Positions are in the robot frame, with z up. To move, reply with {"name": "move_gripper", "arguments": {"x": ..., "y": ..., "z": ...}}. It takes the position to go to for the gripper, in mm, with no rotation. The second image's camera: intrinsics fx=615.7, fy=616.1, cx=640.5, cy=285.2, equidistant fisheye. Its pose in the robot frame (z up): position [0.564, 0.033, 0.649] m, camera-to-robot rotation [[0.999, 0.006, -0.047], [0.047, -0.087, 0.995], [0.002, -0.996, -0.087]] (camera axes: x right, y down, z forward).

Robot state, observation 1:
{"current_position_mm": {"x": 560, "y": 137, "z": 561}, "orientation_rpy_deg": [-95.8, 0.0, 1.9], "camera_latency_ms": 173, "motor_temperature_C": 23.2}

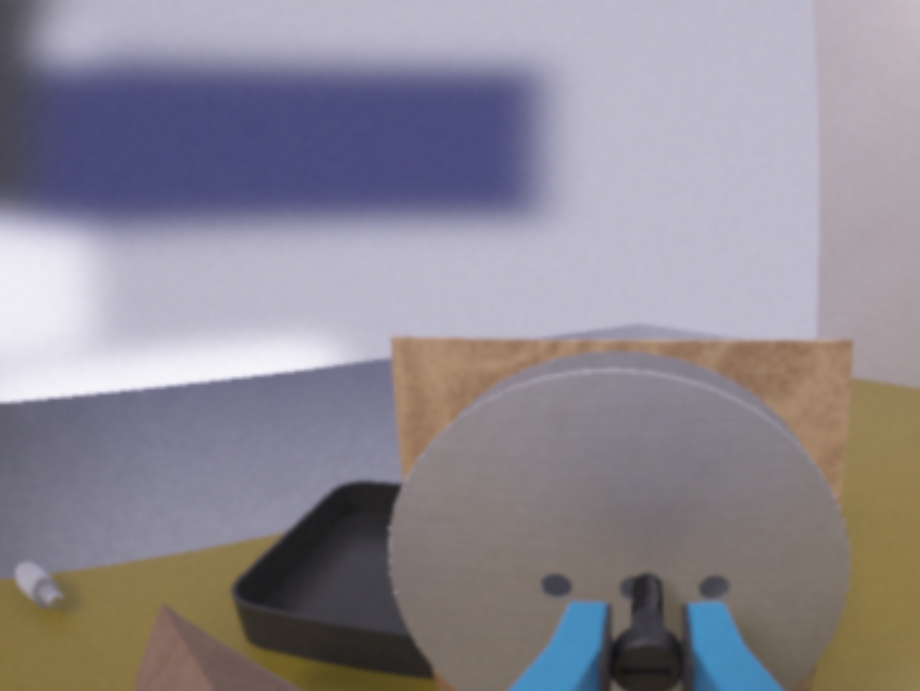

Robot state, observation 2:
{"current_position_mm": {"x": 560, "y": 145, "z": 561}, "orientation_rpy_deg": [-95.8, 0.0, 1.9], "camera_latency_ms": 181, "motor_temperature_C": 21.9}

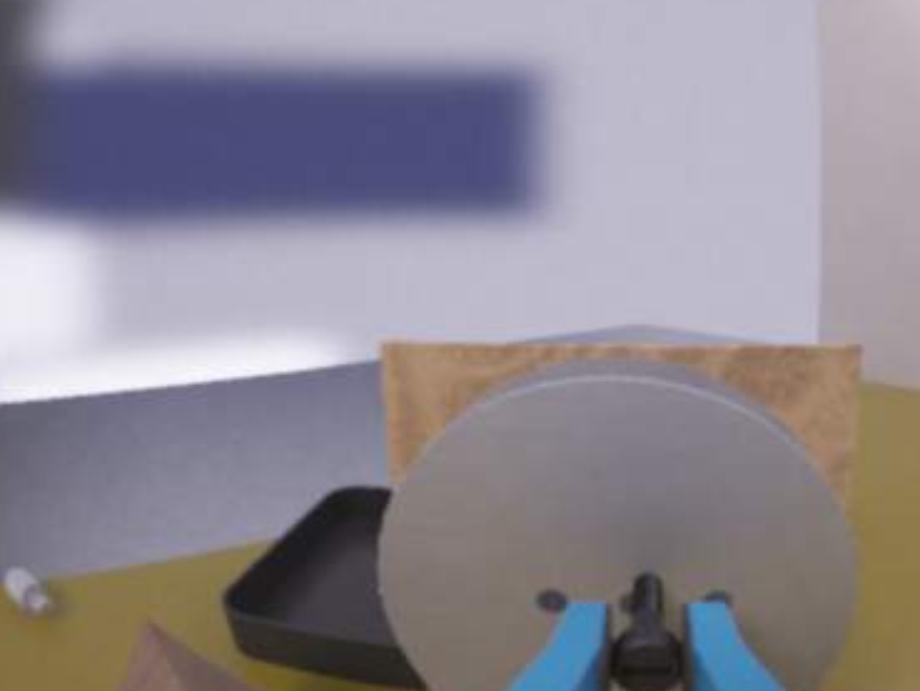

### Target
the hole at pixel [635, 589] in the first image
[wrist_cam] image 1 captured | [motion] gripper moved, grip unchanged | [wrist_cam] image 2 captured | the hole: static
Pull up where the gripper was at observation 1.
{"x": 560, "y": 137, "z": 561}
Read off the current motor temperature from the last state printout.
21.9 C
